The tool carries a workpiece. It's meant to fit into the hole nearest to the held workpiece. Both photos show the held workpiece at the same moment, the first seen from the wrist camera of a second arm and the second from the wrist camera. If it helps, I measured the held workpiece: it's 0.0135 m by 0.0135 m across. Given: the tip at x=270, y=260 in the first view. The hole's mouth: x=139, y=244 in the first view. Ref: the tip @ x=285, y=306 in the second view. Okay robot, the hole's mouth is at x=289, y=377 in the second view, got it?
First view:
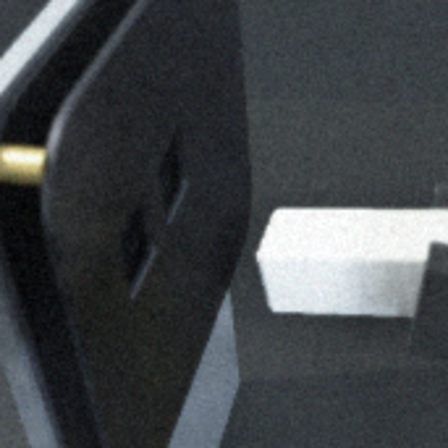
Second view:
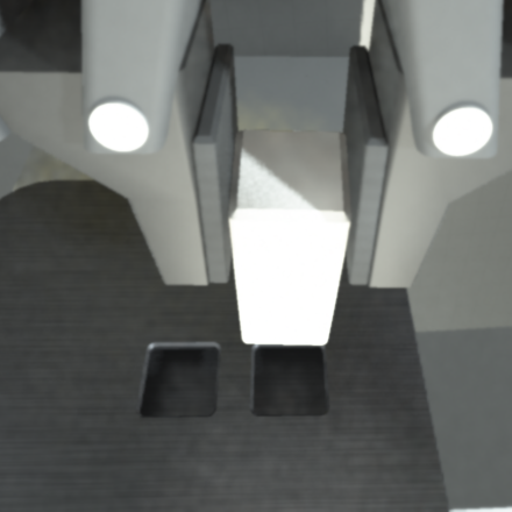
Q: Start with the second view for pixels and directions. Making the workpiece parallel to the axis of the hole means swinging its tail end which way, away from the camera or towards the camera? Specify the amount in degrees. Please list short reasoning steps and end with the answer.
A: If it were straight, the workpiece would be seen about 32° from end-on
It's seen about 24° from end-on
Its tail end leans 32 - 24 = 8° towards the camera, so its tip points away from the camera
So: 8 deg away

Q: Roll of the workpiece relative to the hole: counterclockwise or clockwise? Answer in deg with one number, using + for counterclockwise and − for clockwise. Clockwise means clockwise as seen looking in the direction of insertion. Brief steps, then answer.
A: Across its tip, its midline runs from x=250, y=305 to x=320, y=306
Matched to the hole, that would run from x=250, y=306 to x=320, y=306
So it's rolled about 2° clockwise
So: -2

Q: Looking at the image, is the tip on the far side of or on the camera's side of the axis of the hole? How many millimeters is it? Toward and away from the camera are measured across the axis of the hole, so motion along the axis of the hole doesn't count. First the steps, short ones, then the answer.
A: The second view: tip at x=285, y=306, hole at x=289, y=377
The first view: tip at x=270, y=260, hole at x=139, y=244
Let g be the gap along the axis, d the offset away from the second view's camera, and s the offset to the right in the second view
s ≈ -1.0 mm
In the second view it looks 11.0 mm out along the axis: 0.42 g + 0.91 d + 0.01 s = 11.0
In the first view it looks 23.2 mm out along the axis: 0.94 g + 0.22 d - 0.25 s = 23.2
Solving: g = 24.2 mm, d = 0.9 mm
So: 0.9 mm to the far side

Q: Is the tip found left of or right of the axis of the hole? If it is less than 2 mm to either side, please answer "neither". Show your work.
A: Tip at x=285, y=306, hole at x=289, y=377
Gap along the axis ≈ 24.1 mm
Pushed straight in, it lands at x=284, y=372
Its miss has a component of 5.3 px left
Scale that way ≈ 5.1 px/mm
Offset = 5.3 / 5.1 = 1.0 mm
So: neither
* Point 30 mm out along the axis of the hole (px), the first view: x=301, y=263
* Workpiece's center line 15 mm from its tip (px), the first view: x=353, y=261
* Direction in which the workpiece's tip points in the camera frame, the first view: [-0.97, -0.02, 0.25]
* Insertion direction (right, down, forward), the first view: [-0.98, -0.11, 0.16]
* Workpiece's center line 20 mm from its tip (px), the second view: x=287, y=244
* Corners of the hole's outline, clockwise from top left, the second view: x=254, y=344, x=322, y=343, x=327, y=412, x=252, y=413
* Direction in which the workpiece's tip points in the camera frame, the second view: [-0.02, 0.62, 0.78]
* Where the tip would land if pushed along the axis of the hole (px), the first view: x=142, y=245
